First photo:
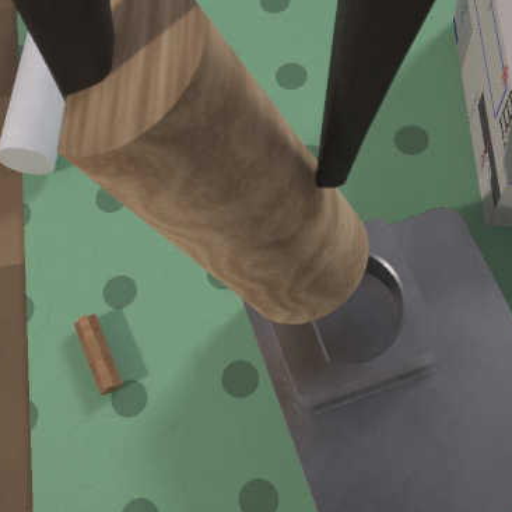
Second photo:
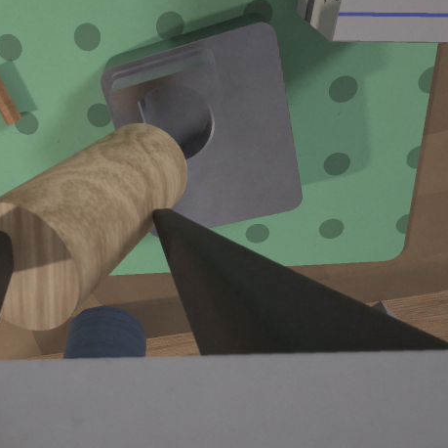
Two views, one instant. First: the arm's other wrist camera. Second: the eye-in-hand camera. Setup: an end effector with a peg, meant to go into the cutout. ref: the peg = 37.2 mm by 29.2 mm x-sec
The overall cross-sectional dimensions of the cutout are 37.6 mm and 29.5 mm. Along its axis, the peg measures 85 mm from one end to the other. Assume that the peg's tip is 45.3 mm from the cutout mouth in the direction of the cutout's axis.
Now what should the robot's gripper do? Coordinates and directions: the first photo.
Swing the peg's rear end 20.5 degrees right and 5.8 degrees closer to the camera, pivoting on its tip. Roll it 18.2 degrees counterclockwise, as seen from its rear end. Move the peg 11.7 mm right and 0.8 mm farther from the camera. Then push it straight in.
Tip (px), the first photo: [301, 257]
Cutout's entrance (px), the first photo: [343, 303]
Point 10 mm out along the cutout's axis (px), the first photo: [344, 293]
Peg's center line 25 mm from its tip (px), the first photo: [260, 216]
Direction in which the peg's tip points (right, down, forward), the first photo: [0.47, 0.45, 0.76]
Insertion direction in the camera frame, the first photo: [0.14, 0.40, 0.91]
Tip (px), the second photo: [142, 169]
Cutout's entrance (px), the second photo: [171, 126]
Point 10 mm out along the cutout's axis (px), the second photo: [171, 135]
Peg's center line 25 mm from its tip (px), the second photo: [115, 191]
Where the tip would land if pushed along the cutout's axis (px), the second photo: [146, 127]
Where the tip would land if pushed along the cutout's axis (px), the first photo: [307, 306]
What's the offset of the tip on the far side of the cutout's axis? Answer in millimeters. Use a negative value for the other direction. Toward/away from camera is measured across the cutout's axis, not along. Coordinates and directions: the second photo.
0.4
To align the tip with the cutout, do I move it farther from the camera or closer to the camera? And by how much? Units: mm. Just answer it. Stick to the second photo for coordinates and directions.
0.4 mm closer
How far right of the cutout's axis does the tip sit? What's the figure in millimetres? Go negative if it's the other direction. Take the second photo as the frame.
-11.7
